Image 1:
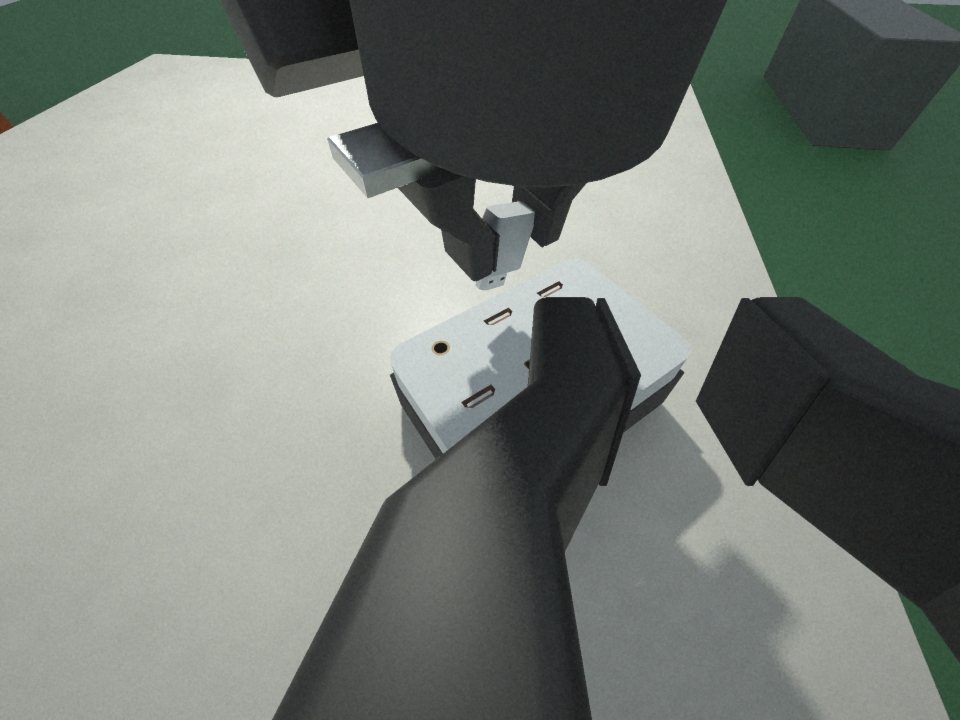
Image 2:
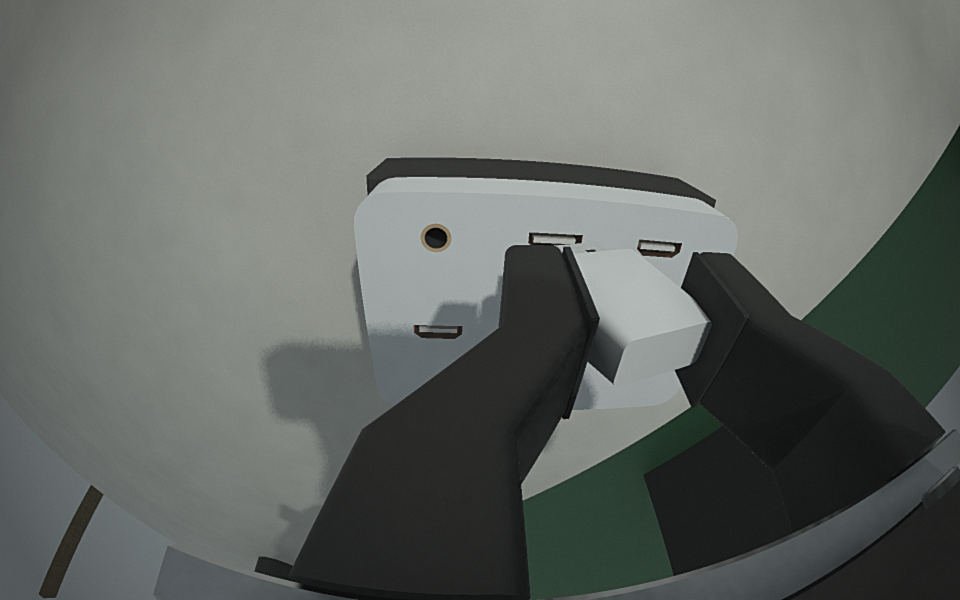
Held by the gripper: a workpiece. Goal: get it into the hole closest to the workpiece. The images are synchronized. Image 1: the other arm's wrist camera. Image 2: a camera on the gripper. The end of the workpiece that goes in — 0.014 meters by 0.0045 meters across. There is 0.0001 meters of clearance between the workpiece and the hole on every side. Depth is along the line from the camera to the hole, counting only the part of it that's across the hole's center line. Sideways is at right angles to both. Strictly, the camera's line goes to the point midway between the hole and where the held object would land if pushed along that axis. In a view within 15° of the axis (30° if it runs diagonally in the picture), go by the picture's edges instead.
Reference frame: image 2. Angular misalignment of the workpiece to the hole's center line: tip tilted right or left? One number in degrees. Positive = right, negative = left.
-12
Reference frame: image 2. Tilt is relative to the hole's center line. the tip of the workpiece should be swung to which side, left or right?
right
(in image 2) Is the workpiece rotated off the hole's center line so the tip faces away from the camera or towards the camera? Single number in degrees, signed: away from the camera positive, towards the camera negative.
-8
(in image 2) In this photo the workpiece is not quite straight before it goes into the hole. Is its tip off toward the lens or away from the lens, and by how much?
Toward the lens, 8°
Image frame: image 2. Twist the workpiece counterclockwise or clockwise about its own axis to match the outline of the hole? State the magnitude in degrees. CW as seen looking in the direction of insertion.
clockwise, 2°
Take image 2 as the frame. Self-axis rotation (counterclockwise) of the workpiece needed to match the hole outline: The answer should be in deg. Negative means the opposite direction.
-2
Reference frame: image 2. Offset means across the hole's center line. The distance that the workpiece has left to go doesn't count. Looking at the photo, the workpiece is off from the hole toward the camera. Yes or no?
Yes
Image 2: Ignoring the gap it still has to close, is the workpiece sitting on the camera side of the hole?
Yes
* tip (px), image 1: [491, 285]
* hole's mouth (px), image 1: [499, 317]
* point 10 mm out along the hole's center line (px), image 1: [499, 301]
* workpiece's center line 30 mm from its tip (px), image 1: [508, 219]
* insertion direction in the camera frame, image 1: [0.00, 0.60, 0.80]
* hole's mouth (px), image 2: [555, 242]
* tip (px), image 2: [567, 253]
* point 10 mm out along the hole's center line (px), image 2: [563, 258]
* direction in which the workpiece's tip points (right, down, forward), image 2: [-0.25, -0.52, 0.81]
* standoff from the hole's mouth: 17 mm
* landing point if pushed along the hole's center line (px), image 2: [552, 225]
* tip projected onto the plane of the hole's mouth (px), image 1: [491, 312]
